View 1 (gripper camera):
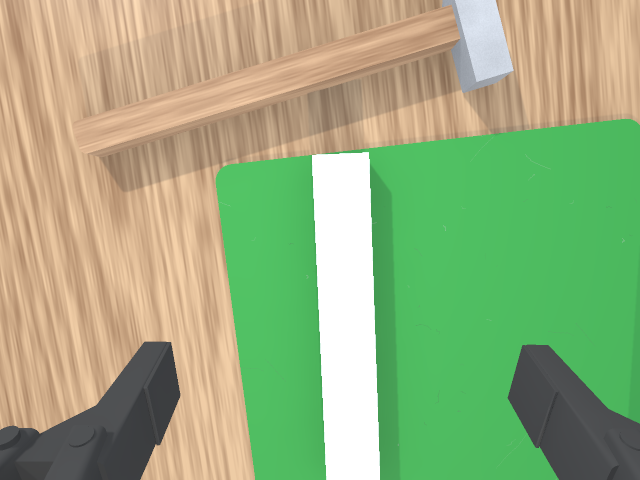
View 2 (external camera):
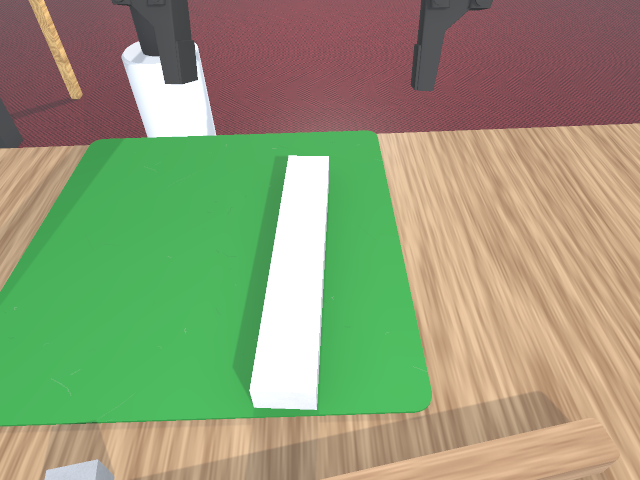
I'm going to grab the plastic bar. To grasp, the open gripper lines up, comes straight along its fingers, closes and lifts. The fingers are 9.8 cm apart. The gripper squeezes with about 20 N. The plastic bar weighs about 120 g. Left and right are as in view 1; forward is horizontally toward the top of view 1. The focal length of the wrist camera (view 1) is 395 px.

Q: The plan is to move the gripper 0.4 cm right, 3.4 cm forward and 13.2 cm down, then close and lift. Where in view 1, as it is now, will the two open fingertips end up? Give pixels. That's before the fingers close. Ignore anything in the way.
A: (257, 228) and (416, 230)

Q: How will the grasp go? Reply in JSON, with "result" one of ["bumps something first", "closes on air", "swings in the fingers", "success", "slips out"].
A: {"result": "success"}
